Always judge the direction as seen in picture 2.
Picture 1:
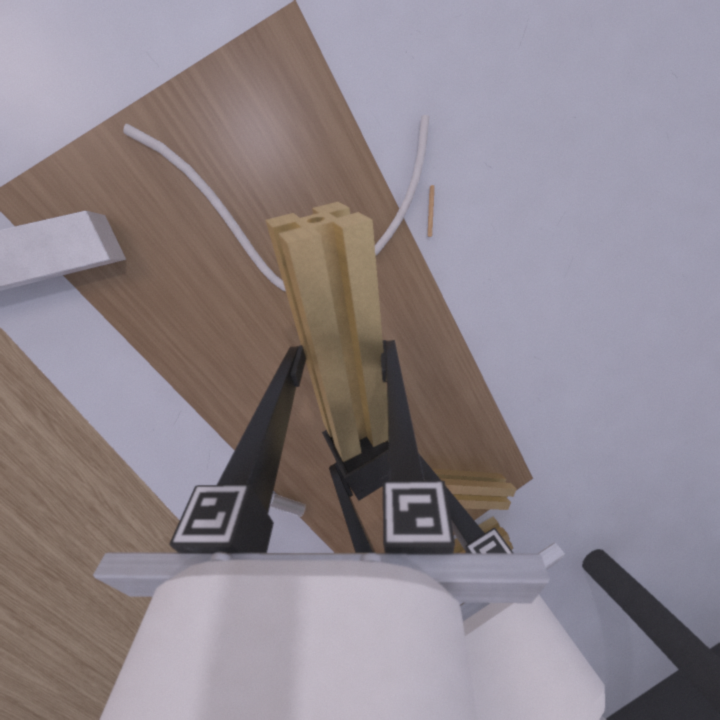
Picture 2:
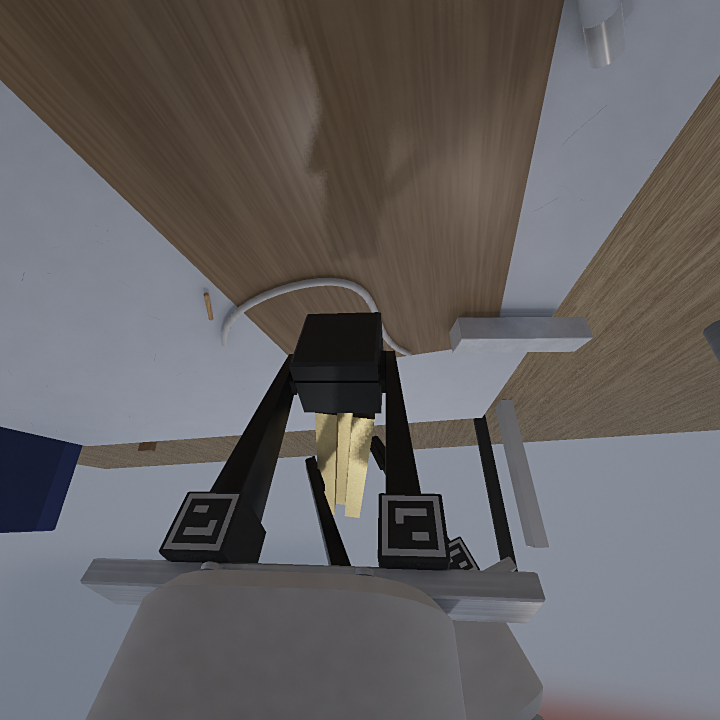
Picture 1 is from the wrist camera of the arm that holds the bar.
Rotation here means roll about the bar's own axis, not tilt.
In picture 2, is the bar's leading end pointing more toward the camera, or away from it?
toward
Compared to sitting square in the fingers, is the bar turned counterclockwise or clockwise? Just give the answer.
clockwise
